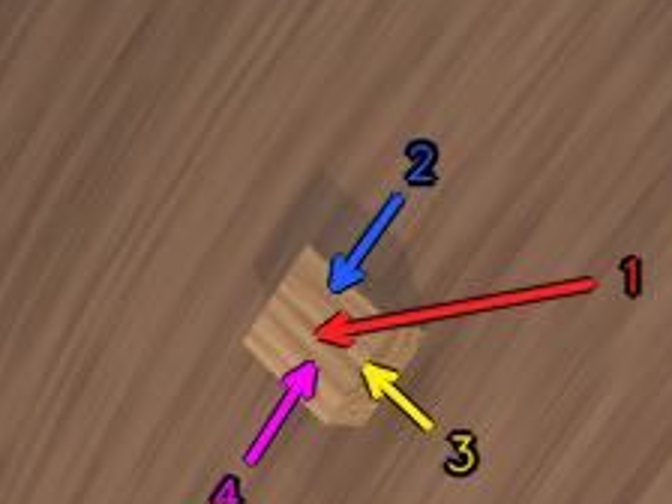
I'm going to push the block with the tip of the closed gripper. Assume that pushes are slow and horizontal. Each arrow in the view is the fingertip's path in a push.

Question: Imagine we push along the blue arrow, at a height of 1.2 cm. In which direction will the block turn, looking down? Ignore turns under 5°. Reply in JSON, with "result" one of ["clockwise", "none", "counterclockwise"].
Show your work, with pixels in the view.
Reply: The push goes from (398, 198) to (335, 286).
In the view, it goes mostly down.
The center of mass is at (335, 336). Projected to the push's height, it's at (328, 335).
The push's line passes left of the center of mass.
Pushing down, left of the center of mass, turns it counterclockwise.
Answer: {"result": "counterclockwise"}
